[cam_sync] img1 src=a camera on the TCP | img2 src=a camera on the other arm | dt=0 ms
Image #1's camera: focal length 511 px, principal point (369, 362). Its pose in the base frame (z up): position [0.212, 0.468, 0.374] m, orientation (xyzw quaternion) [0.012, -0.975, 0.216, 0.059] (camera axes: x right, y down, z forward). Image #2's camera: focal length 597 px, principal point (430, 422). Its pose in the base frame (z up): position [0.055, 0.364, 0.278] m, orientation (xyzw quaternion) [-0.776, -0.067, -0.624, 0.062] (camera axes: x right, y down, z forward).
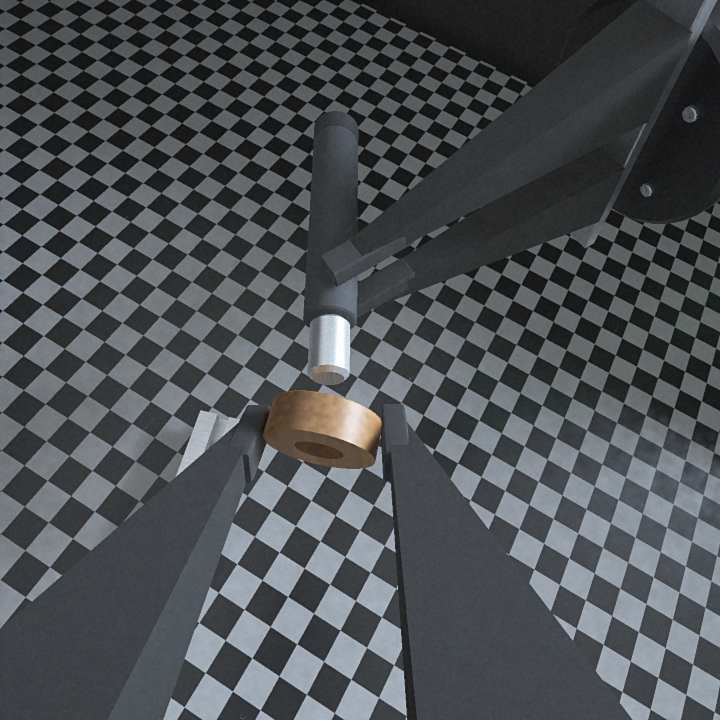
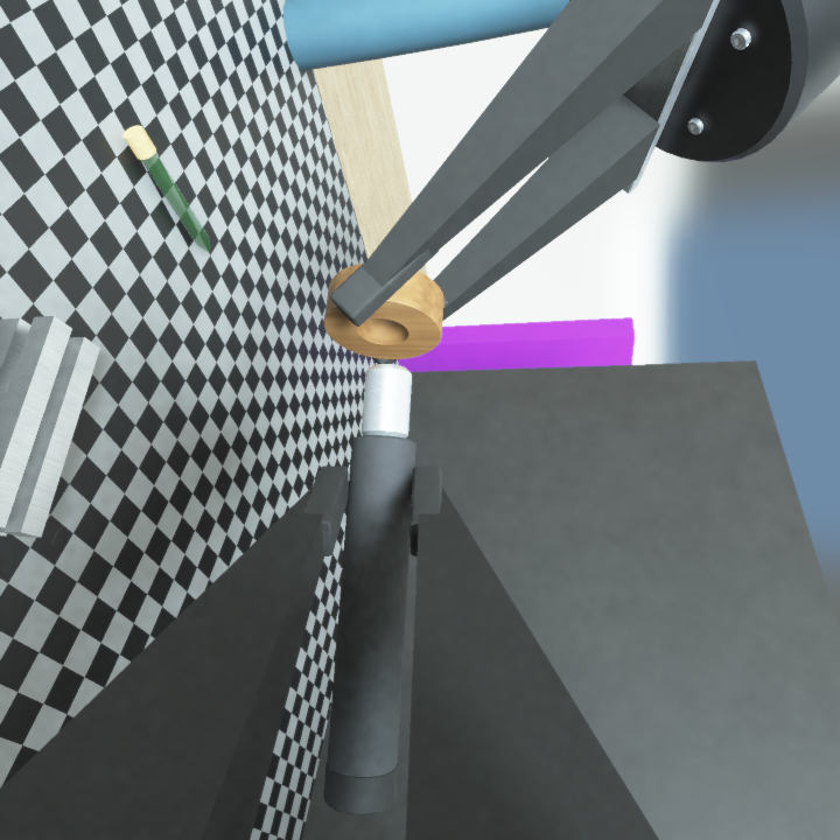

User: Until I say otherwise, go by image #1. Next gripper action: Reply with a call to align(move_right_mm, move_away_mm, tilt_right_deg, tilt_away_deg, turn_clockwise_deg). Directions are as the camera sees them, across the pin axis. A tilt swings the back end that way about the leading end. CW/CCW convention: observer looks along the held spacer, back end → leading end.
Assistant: align(-0.2, -2.5, 11, -1, 0)

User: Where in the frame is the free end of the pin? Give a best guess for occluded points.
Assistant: (328, 378)

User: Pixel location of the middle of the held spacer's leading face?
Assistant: (327, 414)

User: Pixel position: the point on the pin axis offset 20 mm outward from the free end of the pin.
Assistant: (326, 442)

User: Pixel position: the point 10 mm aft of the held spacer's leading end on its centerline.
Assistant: (319, 446)

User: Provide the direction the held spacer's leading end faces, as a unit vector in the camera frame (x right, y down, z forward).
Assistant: [0.19, -0.88, 0.44]

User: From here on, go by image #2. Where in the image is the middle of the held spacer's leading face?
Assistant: (382, 332)

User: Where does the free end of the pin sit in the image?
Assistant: (389, 368)

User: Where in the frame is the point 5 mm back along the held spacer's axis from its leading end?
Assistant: (384, 316)

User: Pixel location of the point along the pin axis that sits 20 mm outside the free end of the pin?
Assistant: (394, 299)

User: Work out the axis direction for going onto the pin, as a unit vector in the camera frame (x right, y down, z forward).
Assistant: [-0.05, 0.98, -0.17]

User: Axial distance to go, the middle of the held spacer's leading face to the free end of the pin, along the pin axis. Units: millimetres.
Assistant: 10.4 mm

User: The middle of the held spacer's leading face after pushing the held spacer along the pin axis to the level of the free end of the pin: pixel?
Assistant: (380, 368)

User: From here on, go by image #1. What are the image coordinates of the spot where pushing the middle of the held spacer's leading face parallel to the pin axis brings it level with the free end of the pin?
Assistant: (328, 382)

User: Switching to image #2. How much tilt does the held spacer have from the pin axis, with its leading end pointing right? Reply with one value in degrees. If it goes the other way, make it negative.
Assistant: -1.9

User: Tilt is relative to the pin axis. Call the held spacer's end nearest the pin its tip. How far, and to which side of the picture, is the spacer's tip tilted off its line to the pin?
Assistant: 1.9° to the left
